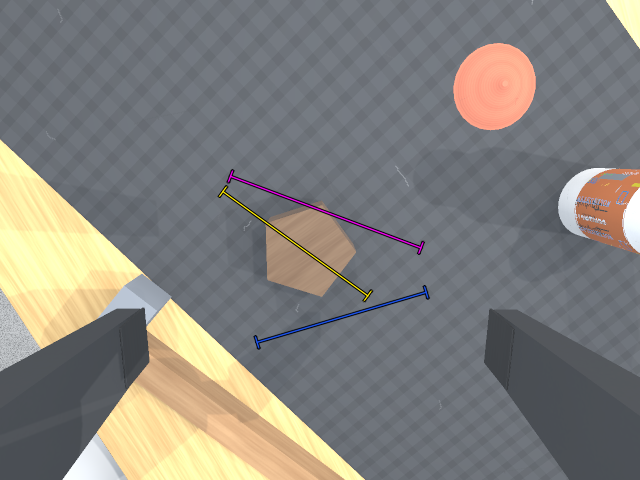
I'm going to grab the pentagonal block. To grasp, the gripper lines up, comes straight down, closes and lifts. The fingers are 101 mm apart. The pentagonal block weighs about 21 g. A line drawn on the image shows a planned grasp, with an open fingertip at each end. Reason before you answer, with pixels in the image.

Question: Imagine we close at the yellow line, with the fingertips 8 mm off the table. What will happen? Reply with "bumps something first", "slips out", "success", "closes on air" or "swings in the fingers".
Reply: Open fingertips: (222, 191) and (367, 295)
Way in: clear.
The fingers overlap it by 13 mm from their tips.
Width at the pads: 47 mm
Once gripped, the pads press on it head-on.
Weight: about 21 g
Center of mass: (307, 247), 3 mm horizontally from the middle of where it's gripped
The pads can hold that.
Answer: success
